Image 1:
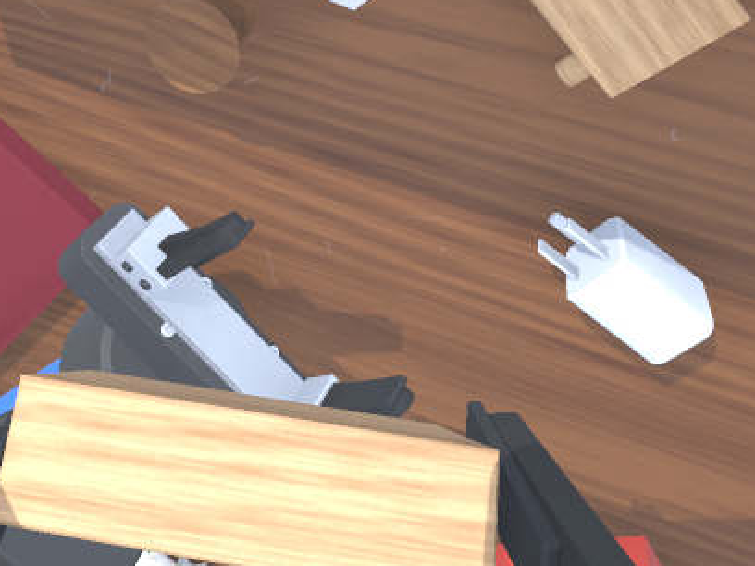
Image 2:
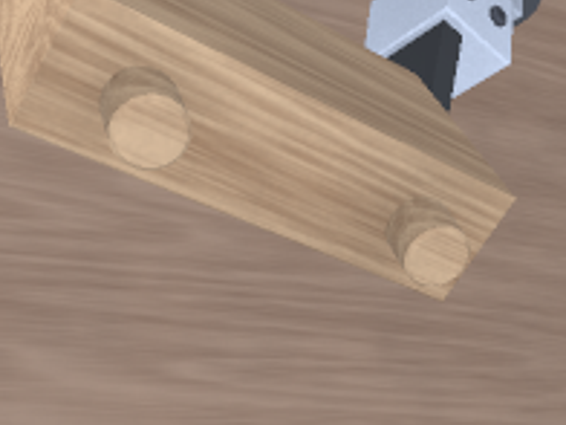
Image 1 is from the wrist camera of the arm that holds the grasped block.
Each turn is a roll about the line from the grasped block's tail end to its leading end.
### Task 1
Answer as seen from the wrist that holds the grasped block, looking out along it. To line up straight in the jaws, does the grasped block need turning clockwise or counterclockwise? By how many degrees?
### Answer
Counterclockwise, 9.8 deg

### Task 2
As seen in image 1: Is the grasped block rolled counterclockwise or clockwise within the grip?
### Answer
Clockwise

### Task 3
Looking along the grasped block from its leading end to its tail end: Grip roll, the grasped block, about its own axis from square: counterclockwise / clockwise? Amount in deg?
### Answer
Counterclockwise, 9.8 deg

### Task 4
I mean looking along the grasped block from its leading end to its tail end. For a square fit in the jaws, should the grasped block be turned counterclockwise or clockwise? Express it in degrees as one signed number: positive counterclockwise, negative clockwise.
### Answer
-9.8
